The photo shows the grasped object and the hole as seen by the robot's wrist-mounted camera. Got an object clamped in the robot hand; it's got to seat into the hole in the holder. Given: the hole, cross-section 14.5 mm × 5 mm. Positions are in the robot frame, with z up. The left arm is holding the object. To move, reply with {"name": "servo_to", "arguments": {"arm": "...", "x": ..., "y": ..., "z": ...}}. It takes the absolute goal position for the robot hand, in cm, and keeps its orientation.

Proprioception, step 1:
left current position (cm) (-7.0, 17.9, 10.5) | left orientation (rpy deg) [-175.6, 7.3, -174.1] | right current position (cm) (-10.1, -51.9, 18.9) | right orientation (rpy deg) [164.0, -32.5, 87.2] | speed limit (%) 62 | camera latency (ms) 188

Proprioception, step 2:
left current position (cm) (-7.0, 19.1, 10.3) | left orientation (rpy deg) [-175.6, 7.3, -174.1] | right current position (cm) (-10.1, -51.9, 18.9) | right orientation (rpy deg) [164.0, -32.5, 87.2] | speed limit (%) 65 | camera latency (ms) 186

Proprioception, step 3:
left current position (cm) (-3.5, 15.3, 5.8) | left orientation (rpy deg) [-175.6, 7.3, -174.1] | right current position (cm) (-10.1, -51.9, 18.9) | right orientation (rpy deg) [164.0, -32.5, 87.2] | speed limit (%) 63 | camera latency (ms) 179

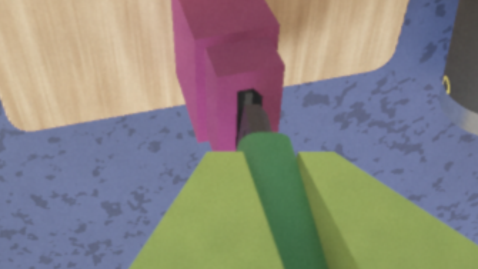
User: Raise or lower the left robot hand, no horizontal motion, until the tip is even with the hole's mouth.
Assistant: {"name": "servo_to", "arguments": {"arm": "left", "x": -3.5, "y": 15.3, "z": 5.3}}

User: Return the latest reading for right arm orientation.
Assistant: [164.0, -32.5, 87.2]

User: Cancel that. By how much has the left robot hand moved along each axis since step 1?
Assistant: (3.5, -2.6, -4.7)
